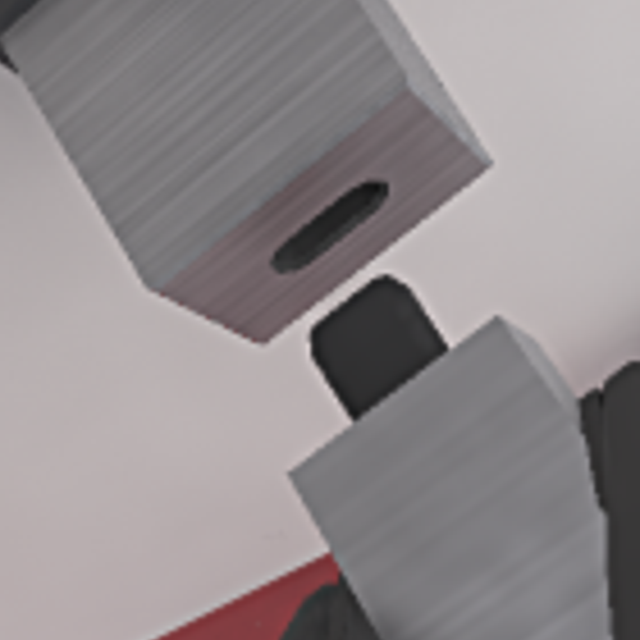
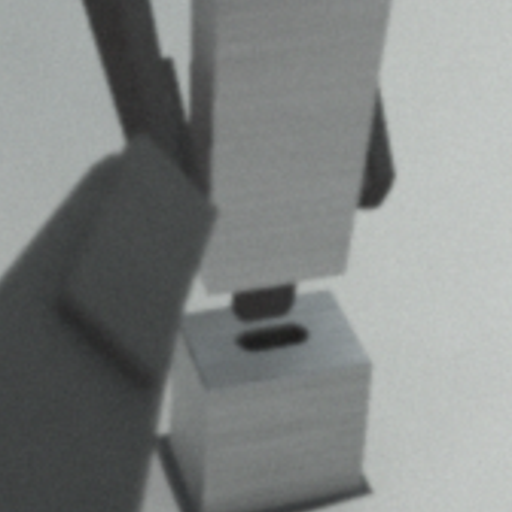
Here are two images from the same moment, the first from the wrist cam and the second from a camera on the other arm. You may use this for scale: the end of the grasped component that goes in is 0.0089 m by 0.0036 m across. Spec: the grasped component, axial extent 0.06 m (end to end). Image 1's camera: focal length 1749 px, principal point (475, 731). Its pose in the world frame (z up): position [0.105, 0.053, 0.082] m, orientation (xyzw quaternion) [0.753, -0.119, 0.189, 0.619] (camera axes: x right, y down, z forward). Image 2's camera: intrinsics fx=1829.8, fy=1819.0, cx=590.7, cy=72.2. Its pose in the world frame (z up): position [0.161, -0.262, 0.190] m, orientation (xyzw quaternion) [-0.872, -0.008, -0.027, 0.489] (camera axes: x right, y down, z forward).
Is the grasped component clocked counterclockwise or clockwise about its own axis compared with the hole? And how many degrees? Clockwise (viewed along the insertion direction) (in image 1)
0 degrees

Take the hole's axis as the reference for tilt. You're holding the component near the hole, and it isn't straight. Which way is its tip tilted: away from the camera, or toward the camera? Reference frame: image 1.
toward

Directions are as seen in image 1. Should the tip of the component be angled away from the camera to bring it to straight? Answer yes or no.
yes

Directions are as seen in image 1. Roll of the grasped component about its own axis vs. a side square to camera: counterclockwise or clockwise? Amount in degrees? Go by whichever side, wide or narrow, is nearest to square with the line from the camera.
Counterclockwise, 12 degrees

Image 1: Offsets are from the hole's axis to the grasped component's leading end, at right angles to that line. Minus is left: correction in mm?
1.8 mm

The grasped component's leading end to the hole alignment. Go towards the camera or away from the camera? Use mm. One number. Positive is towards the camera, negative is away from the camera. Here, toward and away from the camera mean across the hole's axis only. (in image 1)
1.3
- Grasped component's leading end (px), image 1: (349, 306)
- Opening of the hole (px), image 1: (329, 227)
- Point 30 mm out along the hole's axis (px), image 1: (541, 567)
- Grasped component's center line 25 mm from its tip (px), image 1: (531, 590)
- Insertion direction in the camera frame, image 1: [-0.51, -0.84, 0.19]
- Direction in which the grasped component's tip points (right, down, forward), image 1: [-0.53, -0.84, 0.13]
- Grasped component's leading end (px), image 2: (262, 312)
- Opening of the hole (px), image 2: (272, 337)
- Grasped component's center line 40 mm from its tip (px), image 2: (284, 69)
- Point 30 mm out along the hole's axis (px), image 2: (284, 156)
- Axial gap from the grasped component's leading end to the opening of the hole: 5.4 mm
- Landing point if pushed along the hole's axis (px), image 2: (260, 343)
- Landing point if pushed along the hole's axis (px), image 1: (313, 247)

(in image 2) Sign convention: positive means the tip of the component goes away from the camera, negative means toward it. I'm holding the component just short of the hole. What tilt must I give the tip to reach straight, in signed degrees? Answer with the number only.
-3

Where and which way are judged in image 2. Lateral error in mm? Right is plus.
-1.6 mm

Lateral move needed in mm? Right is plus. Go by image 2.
1.6 mm
